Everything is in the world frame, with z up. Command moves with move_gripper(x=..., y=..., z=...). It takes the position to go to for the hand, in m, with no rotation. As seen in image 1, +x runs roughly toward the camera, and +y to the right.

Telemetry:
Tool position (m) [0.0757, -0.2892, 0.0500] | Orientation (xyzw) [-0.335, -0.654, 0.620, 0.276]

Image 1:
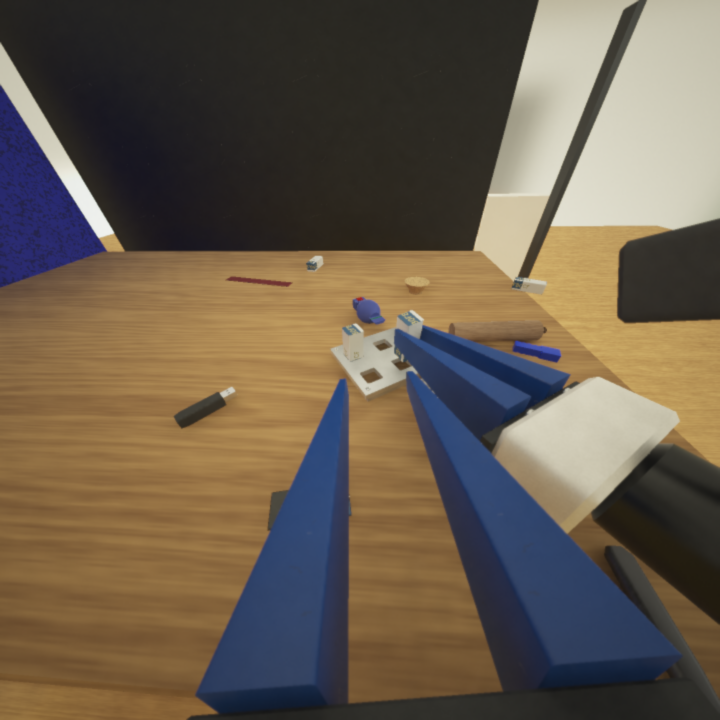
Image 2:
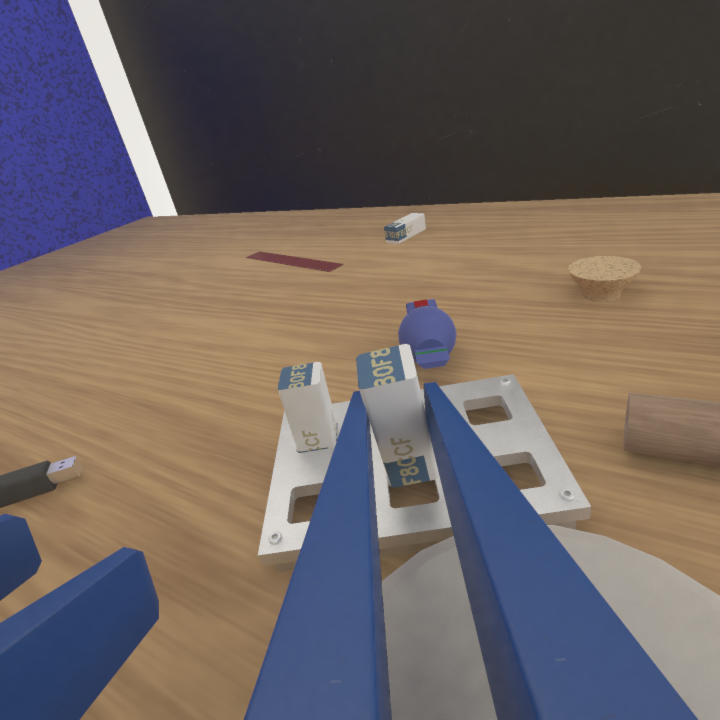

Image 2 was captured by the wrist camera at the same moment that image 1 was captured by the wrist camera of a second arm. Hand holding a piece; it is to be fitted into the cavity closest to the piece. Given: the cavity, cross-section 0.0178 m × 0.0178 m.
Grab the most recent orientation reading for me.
[-0.335, -0.654, 0.620, 0.276]
